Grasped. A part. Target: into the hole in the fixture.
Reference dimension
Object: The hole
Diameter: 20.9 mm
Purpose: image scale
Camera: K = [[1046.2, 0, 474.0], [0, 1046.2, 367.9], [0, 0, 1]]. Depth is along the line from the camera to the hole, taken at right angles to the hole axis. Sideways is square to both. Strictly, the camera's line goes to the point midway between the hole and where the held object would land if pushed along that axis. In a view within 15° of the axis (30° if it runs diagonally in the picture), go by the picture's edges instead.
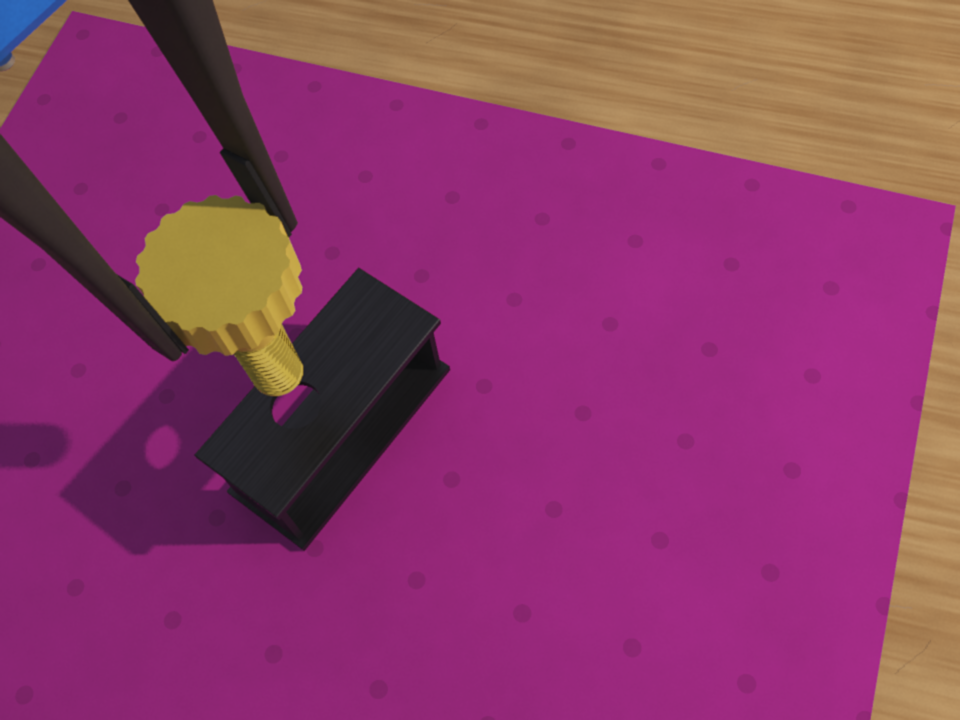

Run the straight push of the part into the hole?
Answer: Yes. It's lined up and straight, so push it straight in.
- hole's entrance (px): (295, 404)
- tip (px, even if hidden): (277, 373)
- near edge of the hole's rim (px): (307, 425)
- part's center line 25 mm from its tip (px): (261, 344)
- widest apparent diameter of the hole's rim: 52 px
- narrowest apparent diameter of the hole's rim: 46 px
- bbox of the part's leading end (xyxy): [254, 351, 301, 395]
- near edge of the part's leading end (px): (288, 392)
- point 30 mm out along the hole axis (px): (278, 374)
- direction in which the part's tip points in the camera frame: [0.07, 0.41, 0.91]
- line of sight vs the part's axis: 28°
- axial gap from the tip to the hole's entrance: 30.6 mm
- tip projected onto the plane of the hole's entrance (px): (295, 404)
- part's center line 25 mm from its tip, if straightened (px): (261, 344)
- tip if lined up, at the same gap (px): (277, 373)
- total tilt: 0°
